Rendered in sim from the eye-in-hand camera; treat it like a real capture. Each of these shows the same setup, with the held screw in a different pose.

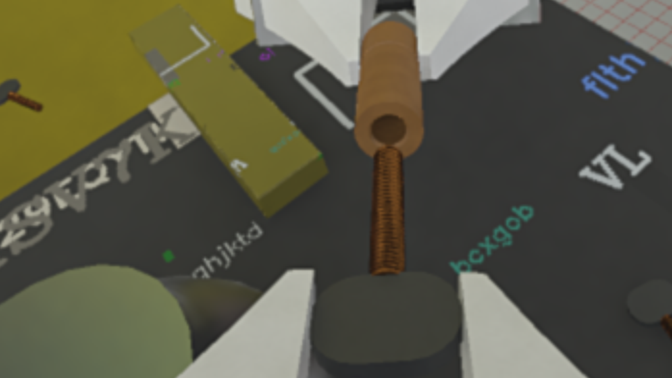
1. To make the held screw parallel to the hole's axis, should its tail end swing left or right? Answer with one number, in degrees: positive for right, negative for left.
0
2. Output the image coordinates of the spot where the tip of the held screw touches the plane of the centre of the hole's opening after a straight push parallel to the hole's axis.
(388, 131)

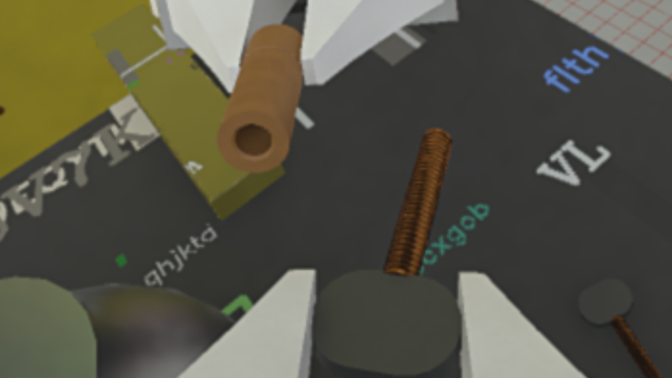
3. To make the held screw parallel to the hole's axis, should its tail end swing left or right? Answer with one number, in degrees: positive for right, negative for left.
13
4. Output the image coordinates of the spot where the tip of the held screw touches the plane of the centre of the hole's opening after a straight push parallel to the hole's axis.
(437, 136)

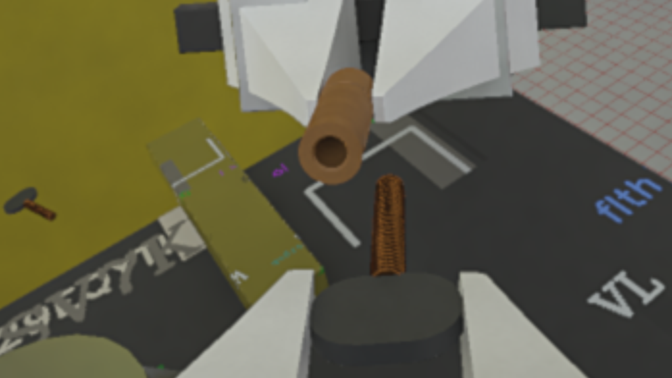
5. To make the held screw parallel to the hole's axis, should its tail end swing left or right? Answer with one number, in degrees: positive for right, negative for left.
-3
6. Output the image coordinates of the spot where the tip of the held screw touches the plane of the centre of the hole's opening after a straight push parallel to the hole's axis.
(395, 151)

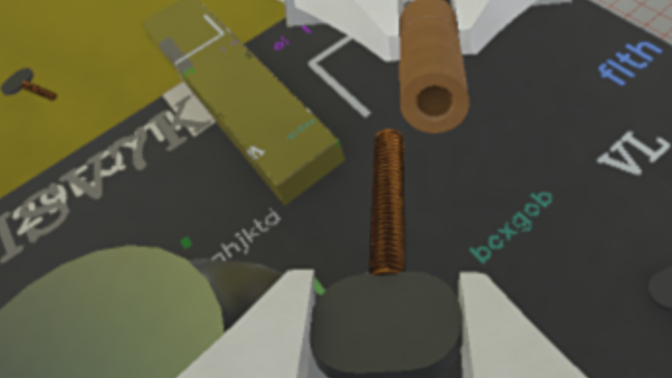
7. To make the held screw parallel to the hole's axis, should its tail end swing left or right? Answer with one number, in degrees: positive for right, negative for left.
0
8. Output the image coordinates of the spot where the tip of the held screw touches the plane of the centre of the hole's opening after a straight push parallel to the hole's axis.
(389, 110)

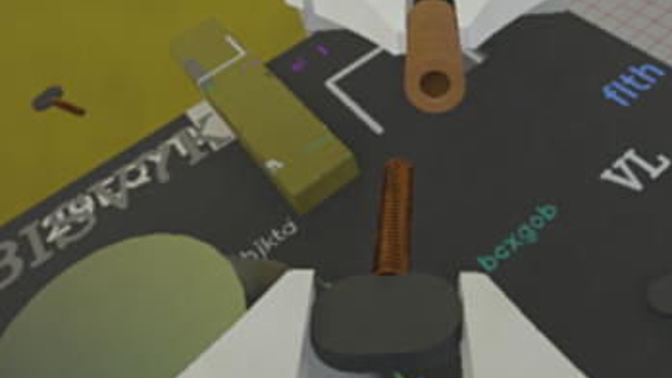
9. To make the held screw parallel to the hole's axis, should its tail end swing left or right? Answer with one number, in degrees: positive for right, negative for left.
2
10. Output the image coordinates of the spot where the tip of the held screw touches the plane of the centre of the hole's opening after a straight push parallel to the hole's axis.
(401, 85)

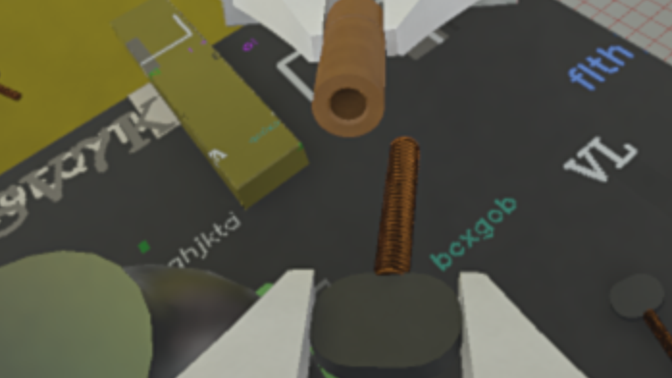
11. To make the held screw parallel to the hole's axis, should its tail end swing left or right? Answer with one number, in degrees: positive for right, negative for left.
4
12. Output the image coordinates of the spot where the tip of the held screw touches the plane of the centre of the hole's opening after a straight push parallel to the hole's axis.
(404, 139)
